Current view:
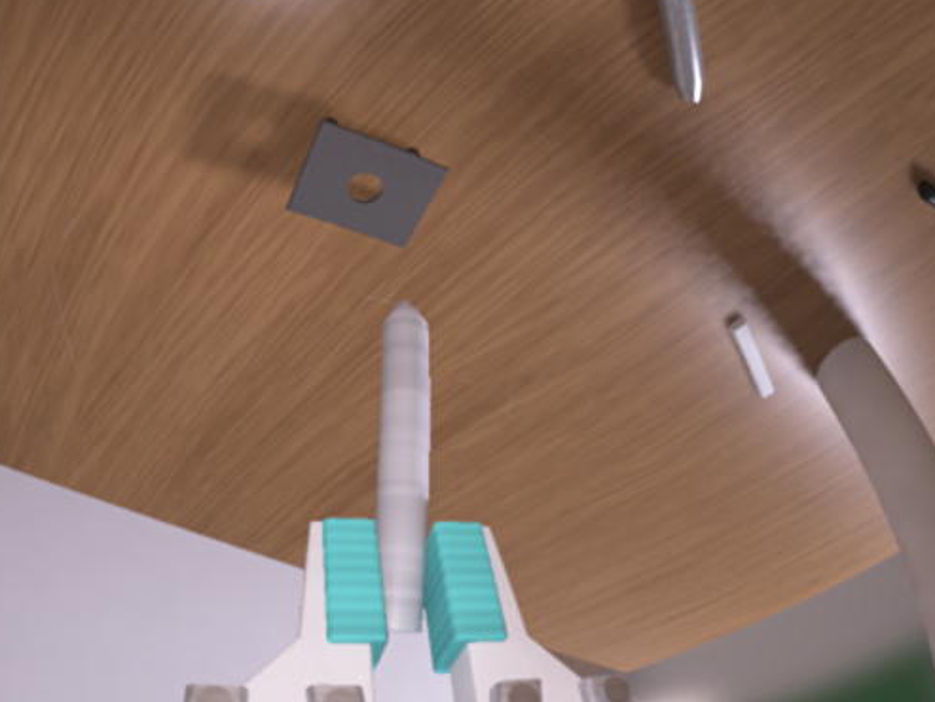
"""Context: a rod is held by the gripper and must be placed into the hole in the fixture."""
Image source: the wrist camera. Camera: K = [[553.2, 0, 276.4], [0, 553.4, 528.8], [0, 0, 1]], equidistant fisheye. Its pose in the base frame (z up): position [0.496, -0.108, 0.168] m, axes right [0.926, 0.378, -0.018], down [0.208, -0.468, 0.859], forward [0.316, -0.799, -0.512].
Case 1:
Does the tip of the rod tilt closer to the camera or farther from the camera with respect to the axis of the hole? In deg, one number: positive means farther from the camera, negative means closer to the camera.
-15.2

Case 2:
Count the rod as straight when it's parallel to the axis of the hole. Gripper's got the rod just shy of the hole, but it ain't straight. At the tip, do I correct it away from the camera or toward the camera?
Away

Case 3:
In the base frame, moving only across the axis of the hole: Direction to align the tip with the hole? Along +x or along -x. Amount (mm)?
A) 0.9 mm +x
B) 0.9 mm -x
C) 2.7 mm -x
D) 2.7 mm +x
B

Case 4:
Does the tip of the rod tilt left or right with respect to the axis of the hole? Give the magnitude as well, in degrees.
10.3 degrees right

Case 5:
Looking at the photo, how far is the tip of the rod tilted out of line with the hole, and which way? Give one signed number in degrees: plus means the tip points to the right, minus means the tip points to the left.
10.3°

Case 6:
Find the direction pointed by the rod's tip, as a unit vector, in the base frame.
[-0.04, 0.31, -0.95]

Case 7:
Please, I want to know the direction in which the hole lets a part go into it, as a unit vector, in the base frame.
[0.00, 0.00, -1.00]

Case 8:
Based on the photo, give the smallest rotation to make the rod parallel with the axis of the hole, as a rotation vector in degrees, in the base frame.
[-18, -2, 0]

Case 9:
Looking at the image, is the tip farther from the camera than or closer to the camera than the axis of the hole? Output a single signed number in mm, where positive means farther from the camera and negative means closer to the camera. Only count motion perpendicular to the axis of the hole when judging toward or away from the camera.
-0.9

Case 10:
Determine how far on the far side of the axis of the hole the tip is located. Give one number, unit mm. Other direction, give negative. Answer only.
-0.9

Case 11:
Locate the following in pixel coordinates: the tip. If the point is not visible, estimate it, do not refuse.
(405, 305)

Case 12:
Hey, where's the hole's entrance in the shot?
(365, 188)

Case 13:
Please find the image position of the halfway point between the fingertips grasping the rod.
(398, 543)

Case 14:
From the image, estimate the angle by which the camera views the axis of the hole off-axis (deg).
24.7

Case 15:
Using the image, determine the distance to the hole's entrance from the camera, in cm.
16.3 cm

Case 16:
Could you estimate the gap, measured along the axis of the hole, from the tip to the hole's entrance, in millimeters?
59.4

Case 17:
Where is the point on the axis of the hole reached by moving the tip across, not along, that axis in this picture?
(395, 310)

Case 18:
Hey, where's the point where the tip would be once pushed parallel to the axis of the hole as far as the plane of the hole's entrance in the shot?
(371, 184)
